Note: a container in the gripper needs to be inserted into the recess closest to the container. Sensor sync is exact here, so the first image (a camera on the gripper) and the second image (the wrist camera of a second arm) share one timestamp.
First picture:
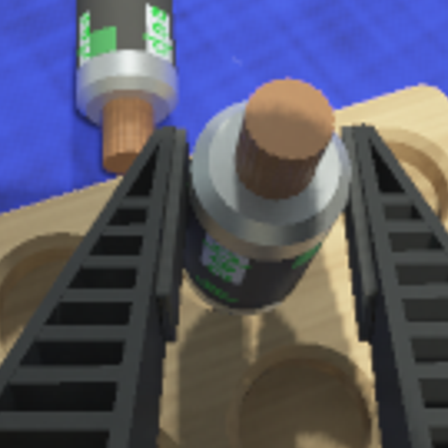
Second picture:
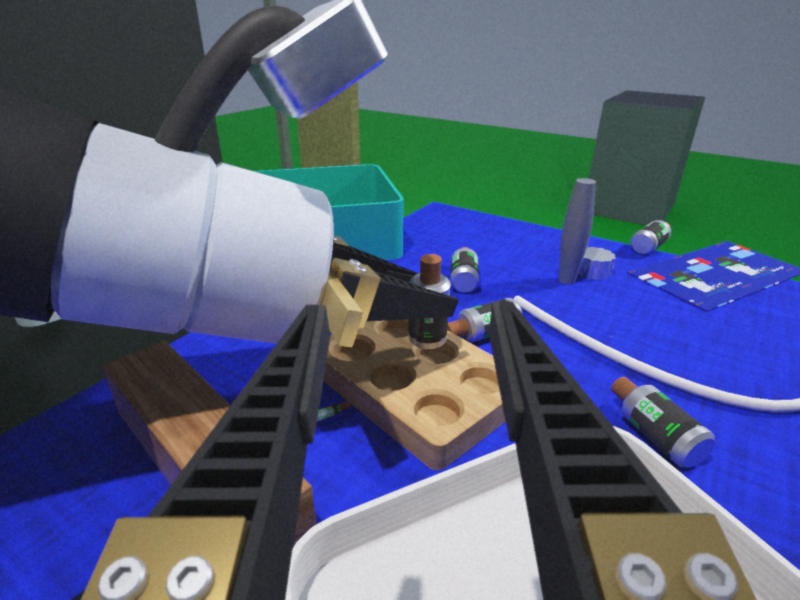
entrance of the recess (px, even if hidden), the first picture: (235, 243)
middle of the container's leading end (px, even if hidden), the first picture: (241, 257)
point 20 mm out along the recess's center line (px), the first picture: (243, 199)
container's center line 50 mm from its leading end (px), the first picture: (289, 119)
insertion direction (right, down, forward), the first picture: [-0.07, 0.48, 0.87]
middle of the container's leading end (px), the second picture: (427, 340)
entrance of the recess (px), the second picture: (435, 349)
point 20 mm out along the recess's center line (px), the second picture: (437, 319)
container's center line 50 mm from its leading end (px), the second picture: (430, 259)
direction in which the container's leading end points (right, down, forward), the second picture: [0.00, 0.84, 0.54]
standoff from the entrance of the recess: 8 mm
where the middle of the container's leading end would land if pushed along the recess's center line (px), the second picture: (426, 352)
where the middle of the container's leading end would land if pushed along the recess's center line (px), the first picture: (238, 272)

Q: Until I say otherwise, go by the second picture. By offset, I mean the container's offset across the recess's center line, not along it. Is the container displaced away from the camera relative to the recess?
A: No

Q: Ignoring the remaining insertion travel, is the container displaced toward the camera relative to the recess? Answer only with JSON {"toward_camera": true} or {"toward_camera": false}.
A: {"toward_camera": true}

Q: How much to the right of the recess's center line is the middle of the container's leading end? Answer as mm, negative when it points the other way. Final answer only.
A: -5

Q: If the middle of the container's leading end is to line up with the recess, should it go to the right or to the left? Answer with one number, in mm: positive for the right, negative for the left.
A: 5

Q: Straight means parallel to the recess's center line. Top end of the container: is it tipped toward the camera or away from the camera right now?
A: toward

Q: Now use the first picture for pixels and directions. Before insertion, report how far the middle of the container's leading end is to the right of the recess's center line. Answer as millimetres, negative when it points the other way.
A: 1
